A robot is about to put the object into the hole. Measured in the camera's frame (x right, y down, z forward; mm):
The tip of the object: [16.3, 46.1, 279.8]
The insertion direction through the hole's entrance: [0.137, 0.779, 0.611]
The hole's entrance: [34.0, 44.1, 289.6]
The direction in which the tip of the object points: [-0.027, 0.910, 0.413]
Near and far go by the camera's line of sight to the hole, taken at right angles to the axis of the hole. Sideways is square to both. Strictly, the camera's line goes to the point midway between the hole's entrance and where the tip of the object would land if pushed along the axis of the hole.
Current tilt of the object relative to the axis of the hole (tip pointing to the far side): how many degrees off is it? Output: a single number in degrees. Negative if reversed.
-14
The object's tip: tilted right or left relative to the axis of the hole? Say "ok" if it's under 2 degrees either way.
Left
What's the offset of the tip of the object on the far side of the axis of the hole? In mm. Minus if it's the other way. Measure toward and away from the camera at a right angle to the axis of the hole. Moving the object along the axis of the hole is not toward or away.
-8.7
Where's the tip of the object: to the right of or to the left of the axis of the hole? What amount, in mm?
Left, 17.1 mm
